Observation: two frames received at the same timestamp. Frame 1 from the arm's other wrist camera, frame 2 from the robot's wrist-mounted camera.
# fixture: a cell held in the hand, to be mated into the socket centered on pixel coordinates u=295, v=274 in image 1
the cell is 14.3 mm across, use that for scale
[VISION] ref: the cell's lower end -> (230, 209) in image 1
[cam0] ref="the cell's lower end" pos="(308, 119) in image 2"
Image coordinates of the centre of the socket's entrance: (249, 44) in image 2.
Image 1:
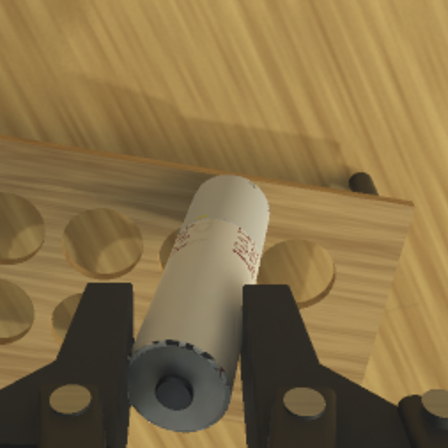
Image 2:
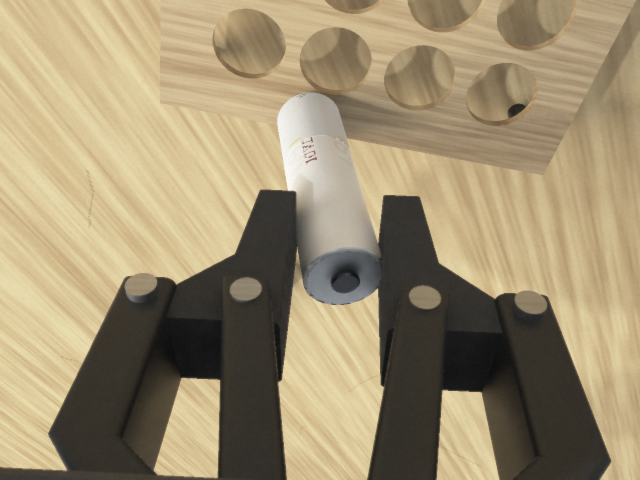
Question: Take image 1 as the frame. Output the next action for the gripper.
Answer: Swing the cell's tail end 10° to the right and 3° further from the camera, pivoting on its tip. Move the cell 0.010 m to the right and 0.018 m further from the camera. Then slide it straight in.
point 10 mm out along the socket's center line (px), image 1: (301, 305)
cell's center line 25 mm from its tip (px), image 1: (208, 283)
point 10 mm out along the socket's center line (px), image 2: (242, 67)
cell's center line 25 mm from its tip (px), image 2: (324, 188)
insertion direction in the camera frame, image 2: [0.04, -0.68, 0.73]
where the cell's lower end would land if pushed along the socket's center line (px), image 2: (309, 112)
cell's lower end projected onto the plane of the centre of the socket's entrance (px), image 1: (230, 201)
